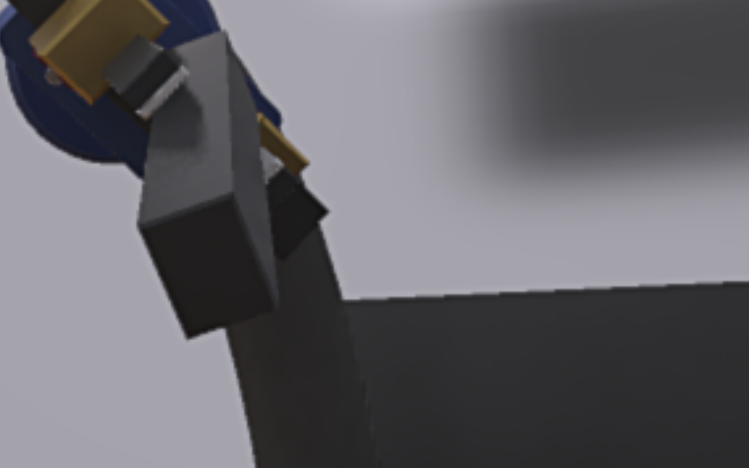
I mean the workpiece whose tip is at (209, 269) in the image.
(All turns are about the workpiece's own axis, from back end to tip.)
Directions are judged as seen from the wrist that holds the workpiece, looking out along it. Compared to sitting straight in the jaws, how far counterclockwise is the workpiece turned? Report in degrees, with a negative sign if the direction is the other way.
23.4
